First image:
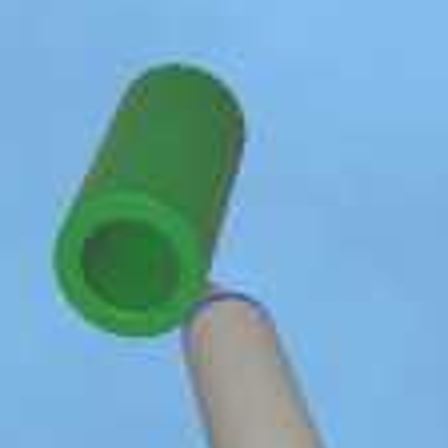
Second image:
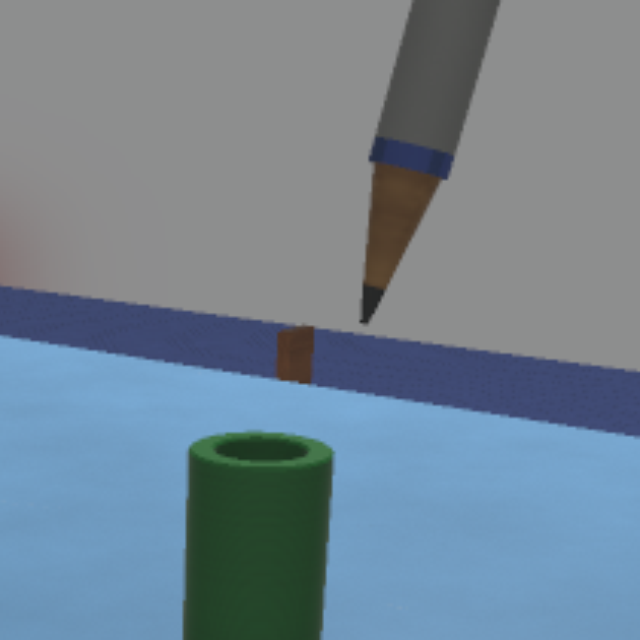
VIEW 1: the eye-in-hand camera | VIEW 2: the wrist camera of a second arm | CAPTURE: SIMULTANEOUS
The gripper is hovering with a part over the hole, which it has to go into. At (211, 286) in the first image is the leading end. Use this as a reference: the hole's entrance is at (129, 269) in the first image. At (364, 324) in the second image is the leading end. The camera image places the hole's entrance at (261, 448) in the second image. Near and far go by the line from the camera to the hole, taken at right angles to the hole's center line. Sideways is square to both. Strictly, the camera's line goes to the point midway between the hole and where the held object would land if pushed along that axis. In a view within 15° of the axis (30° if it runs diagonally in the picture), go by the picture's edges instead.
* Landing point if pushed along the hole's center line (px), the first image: (225, 235)
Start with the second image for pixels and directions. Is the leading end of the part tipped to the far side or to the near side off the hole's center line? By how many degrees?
Near side, 7°
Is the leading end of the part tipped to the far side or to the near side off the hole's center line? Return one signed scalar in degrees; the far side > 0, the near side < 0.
-7
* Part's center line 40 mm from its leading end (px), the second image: (452, 15)
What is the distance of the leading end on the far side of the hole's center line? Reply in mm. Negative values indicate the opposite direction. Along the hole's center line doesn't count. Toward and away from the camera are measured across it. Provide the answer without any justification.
+5
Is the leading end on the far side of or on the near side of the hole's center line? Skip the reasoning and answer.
Far side
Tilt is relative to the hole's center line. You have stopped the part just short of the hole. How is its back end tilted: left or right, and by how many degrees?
Right, 12°
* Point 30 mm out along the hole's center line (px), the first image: (93, 367)
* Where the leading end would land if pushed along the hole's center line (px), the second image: (355, 443)
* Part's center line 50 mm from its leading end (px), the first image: (258, 427)
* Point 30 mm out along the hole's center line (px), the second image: (272, 226)
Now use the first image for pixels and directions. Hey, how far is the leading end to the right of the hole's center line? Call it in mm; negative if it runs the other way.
+11
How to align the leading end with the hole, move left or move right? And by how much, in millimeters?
Left, 11 mm
